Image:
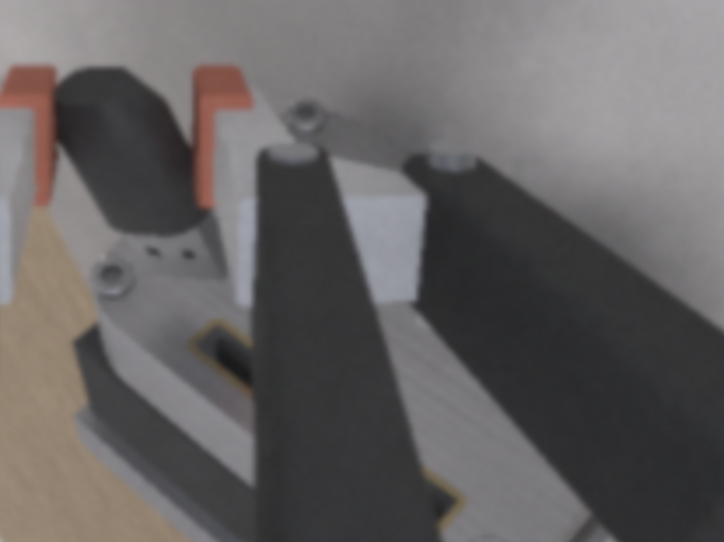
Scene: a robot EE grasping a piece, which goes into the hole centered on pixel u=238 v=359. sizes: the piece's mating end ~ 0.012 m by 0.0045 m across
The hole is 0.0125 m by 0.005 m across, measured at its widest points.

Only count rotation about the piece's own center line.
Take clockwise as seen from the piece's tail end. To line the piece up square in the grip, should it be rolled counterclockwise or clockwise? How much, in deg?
24 degrees counterclockwise
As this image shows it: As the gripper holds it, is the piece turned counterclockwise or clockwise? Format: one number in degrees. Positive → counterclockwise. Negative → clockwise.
-24
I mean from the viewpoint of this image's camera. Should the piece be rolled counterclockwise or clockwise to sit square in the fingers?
counterclockwise
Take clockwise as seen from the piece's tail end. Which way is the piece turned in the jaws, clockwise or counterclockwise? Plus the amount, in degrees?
24 degrees clockwise
